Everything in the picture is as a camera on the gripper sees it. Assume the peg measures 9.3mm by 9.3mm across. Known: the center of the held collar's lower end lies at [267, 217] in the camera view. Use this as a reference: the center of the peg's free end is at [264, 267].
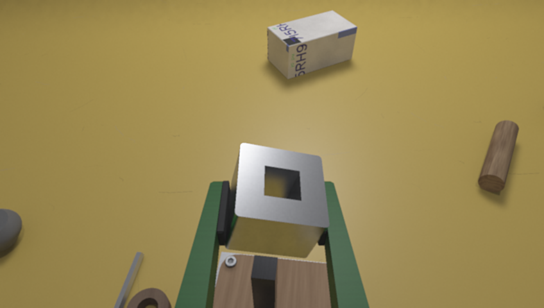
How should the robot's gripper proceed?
Swing the held collar's upper end 14° left and 2° away from the camera, pivoting on its leading end. Twist it 7° clockwise, as seen from its upper end. Move the held collar 1 mm left and 3 mm away from the camera. Then guide it straight on.
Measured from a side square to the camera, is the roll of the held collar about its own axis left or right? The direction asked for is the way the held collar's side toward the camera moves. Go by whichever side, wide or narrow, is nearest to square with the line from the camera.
Right
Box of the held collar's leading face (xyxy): [224, 180, 307, 259]
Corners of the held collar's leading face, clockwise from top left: [231, 180], [303, 190], [307, 259], [224, 249]
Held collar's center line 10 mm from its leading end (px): [275, 199]
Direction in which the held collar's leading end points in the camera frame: [-0.24, 0.65, 0.72]
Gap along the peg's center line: 38 mm
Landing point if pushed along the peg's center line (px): [268, 274]
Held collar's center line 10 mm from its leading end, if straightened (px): [267, 197]
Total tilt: 14°
